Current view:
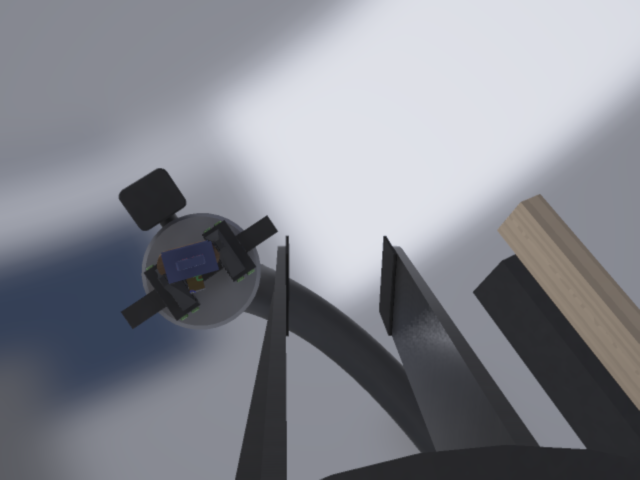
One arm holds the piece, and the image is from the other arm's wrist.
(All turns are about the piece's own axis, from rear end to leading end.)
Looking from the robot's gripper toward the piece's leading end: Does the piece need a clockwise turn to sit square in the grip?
yes
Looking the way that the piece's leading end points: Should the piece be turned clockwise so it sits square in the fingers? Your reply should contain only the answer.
yes
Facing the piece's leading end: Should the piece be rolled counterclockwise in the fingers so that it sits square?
yes
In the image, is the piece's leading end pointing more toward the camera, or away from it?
toward
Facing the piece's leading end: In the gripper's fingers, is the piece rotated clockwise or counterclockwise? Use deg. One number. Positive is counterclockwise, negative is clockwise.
-18
